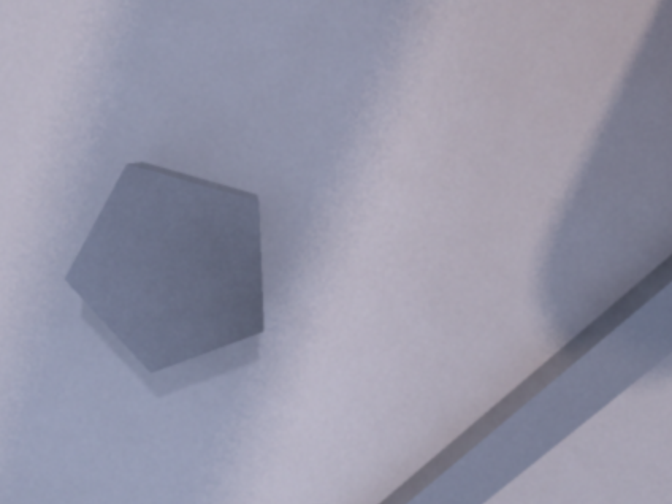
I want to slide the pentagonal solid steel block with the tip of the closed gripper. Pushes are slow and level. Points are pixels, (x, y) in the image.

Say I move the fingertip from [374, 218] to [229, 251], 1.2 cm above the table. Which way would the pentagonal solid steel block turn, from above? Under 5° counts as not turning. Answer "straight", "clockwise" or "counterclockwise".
straight
